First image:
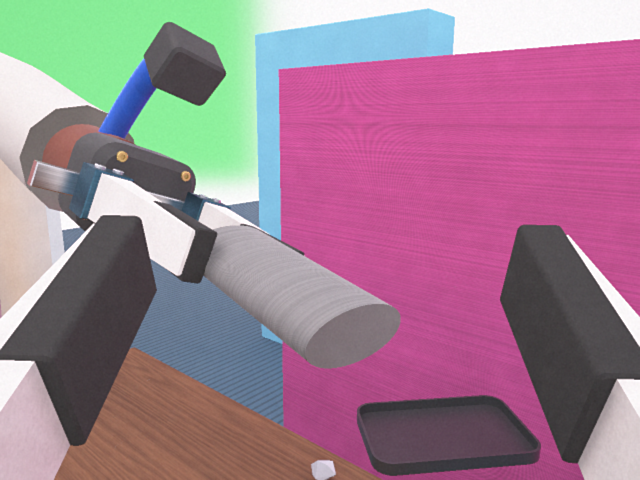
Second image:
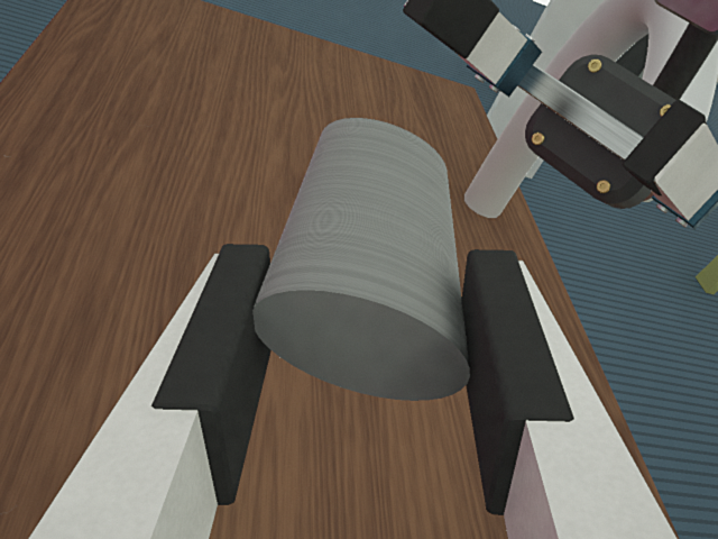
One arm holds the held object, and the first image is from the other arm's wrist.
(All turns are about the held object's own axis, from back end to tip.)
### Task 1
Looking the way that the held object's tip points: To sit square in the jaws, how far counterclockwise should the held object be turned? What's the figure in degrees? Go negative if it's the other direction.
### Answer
20.0
